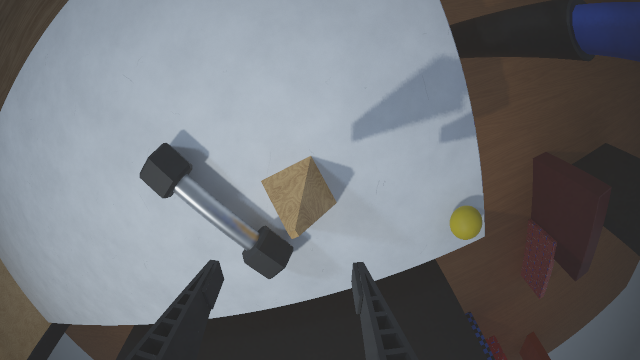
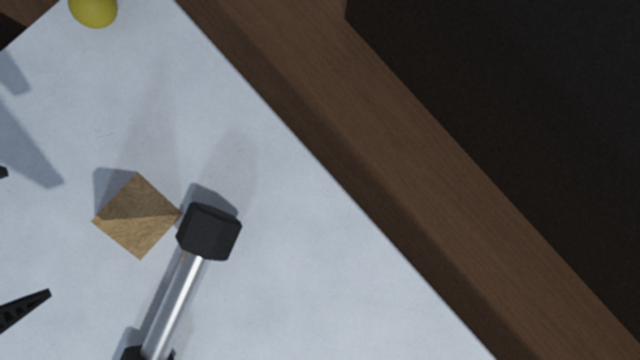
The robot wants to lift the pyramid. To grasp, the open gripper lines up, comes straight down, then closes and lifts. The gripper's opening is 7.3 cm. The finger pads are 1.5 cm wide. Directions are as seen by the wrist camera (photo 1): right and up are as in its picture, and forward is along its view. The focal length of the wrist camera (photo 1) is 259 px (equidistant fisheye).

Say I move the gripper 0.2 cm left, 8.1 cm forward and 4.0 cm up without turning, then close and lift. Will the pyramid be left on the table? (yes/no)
yes

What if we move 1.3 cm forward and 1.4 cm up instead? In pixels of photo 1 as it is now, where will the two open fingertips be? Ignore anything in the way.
(227, 240) and (349, 241)

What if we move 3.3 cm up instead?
(218, 213) and (353, 213)
